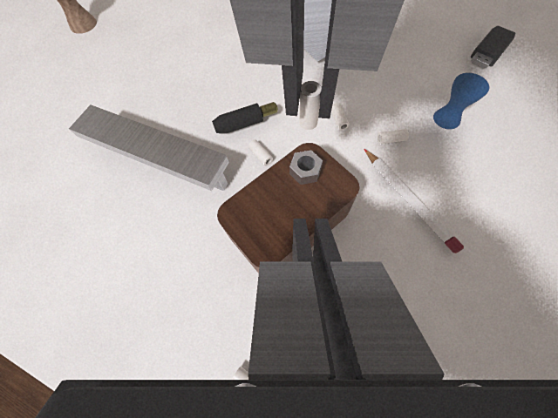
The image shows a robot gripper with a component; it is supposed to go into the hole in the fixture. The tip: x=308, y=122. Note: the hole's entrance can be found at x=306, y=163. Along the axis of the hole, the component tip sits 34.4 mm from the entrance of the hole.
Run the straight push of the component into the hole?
Yes. It's lined up and straight, so guide it straight in.
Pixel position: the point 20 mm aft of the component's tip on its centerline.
x=310, y=88
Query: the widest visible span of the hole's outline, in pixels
18 px
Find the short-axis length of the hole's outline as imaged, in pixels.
15 px
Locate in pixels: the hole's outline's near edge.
x=305, y=170
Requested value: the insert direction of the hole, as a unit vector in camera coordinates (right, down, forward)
[0.05, 0.40, 0.92]
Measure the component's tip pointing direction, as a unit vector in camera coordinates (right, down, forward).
[0.05, 0.39, 0.92]
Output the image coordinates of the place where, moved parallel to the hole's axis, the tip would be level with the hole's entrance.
x=305, y=163
